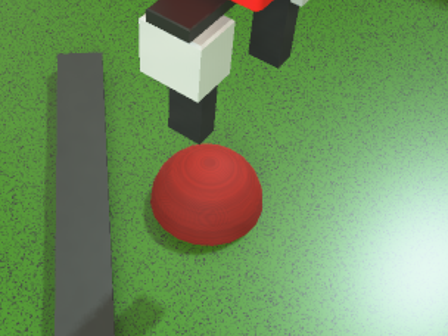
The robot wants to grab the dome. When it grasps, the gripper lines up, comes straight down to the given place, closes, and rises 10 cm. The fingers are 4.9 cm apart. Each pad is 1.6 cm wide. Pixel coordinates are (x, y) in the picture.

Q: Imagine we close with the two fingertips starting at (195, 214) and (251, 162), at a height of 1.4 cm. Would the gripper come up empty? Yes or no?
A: Yes
